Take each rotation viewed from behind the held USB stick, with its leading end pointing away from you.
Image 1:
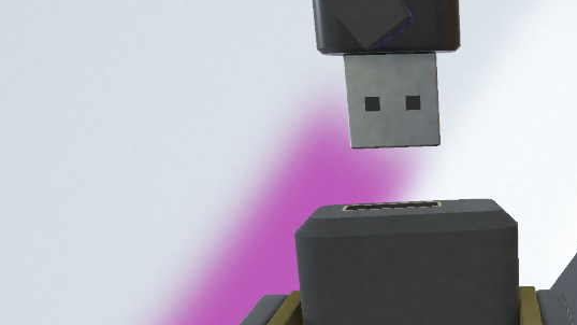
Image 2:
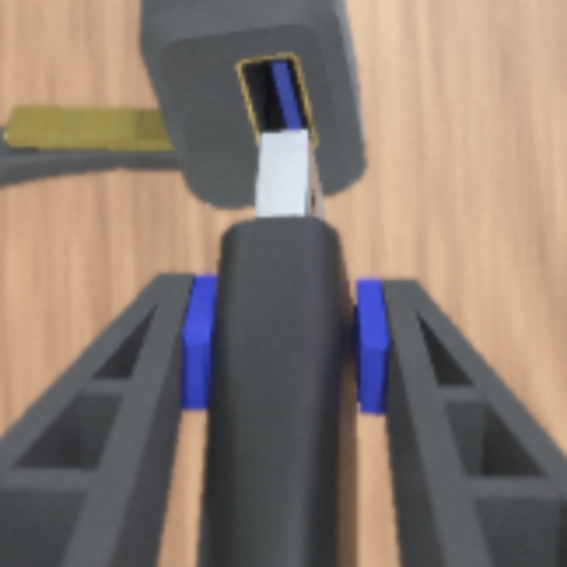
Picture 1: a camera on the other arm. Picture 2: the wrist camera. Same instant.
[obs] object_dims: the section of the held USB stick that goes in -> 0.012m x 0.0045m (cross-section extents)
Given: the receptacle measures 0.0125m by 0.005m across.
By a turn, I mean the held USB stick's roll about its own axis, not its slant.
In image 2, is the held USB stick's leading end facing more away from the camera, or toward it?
Away

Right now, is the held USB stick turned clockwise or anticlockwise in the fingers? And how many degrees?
Anticlockwise, 10 degrees
